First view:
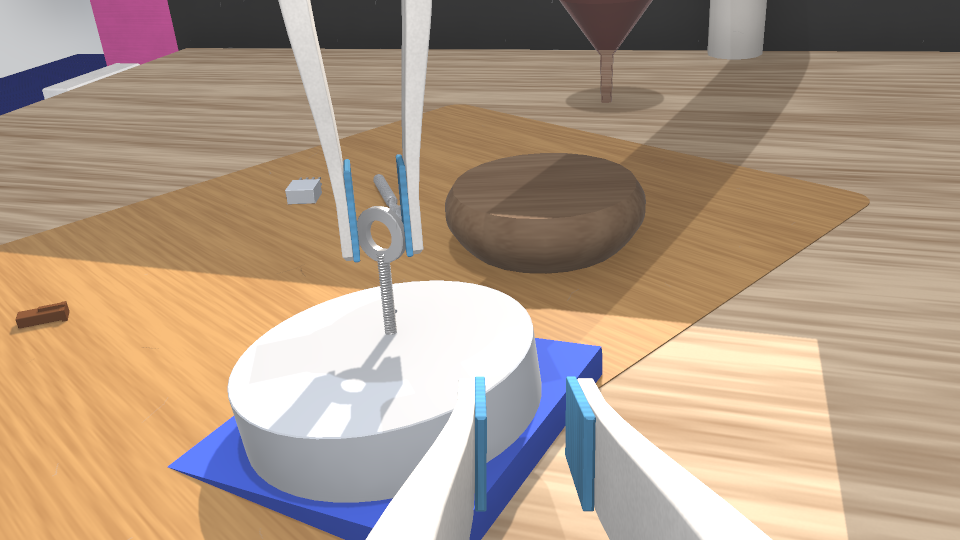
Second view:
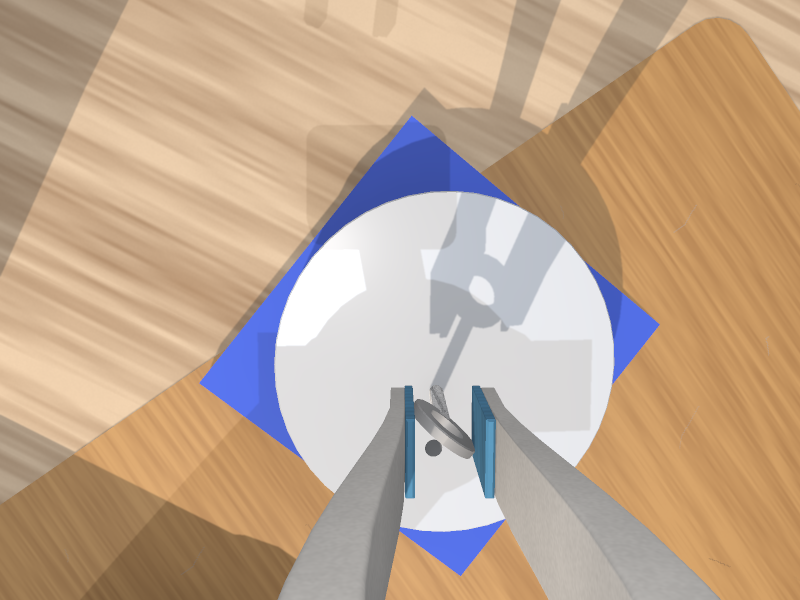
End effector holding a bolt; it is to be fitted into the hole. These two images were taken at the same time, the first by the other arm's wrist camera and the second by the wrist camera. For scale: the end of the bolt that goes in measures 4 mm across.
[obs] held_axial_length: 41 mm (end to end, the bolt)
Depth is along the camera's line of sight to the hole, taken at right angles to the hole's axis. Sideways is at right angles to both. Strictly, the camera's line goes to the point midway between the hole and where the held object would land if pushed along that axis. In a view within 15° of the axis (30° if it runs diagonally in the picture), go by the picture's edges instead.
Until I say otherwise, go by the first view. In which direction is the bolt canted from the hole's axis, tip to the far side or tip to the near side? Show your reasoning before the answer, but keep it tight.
If it were straight, the bolt would be seen about 64° from end-on
It's seen about 66° from end-on
Its tail end leans 66 - 64 = 2° to the far side, so its tip points to the near side
Answer: near side

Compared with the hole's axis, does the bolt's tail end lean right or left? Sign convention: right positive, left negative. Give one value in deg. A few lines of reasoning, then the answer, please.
Tip at (391, 332)
30 mm back along its center line: (381, 242)
If it were straight, that would be at (371, 244)
The difference has a component of 10.7 px right
At about 3.35 px/mm, that's 10.7 / 3.35 = 3.2 mm
Its tail end leans asin(3.2 / 30) = 6° that way, so its tip points left
Answer: 6

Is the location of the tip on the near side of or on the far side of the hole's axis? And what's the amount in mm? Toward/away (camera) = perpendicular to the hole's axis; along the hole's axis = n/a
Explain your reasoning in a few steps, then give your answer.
The first view: tip at (391, 332), hole at (390, 312)
The second view: tip at (435, 391), hole at (433, 448)
Let g be the gap along the axis, d the offset away from the first view's camera, and s the offset to the right in the first view
s ≈ -1.2 mm
In the first view it looks -6.3 mm out along the axis: 0.91 g + 0.42 d = -6.3
In the second view it looks -12.8 mm out along the axis: 0.32 g + 0.86 d - 0.4 s = -12.8
Solving: g = 0.2 mm, d = -15.5 mm
Answer: 15.5 mm to the near side
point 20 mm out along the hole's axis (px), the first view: (378, 257)
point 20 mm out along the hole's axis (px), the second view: (446, 471)
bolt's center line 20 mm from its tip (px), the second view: (440, 412)
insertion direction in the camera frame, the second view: [-0.11, -0.08, 0.99]
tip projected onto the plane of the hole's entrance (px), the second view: (435, 391)
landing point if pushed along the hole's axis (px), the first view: (391, 333)
